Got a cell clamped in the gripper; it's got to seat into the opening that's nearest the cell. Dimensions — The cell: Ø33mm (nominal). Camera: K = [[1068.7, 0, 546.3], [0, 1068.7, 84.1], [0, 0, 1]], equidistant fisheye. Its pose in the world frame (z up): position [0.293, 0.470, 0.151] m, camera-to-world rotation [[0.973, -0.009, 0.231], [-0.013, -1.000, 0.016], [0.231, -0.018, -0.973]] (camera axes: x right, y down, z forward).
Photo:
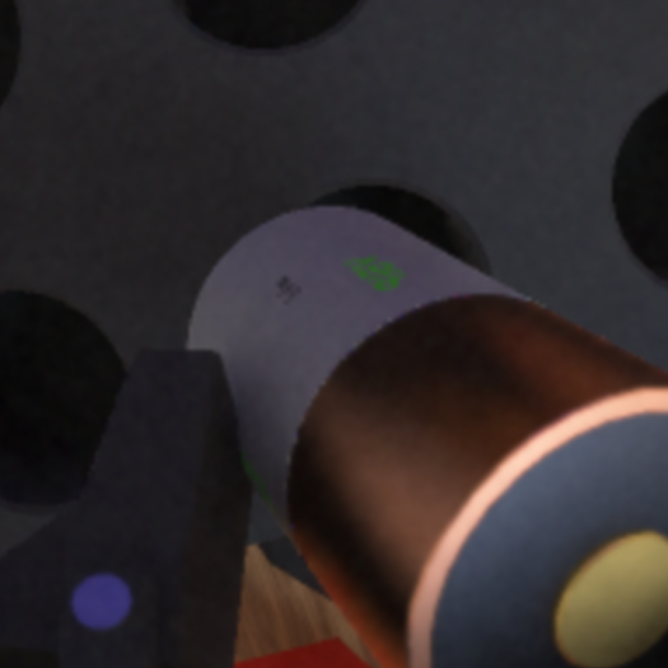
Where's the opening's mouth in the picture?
(373, 299)
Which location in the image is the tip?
(321, 339)
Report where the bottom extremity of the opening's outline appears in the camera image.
(376, 410)
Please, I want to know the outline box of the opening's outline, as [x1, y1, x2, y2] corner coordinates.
[259, 186, 486, 409]
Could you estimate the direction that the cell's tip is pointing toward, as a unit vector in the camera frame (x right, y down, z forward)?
[-0.52, -0.11, 0.85]
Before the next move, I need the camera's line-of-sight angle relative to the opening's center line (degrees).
11.2°
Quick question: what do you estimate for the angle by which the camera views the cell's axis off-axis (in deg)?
27.7°
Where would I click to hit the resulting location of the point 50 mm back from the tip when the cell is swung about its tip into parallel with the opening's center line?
(339, 483)
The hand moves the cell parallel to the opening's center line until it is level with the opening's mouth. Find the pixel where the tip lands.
(316, 299)
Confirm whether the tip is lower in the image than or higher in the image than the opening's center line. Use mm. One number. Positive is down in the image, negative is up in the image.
0
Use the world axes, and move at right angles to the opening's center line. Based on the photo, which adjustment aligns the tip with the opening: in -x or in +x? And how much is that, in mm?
+x, 8 mm
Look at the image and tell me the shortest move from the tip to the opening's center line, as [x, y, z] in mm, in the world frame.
[8.3, -0.4, 0.0]
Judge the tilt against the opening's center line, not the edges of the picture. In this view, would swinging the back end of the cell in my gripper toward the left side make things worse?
No
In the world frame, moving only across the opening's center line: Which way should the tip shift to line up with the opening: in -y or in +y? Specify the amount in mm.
0 mm
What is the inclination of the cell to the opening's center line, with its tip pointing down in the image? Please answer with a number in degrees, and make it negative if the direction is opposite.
-7.2
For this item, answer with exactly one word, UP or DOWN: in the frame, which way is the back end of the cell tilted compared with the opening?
DOWN
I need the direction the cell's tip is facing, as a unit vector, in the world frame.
[-0.31, 0.13, -0.94]
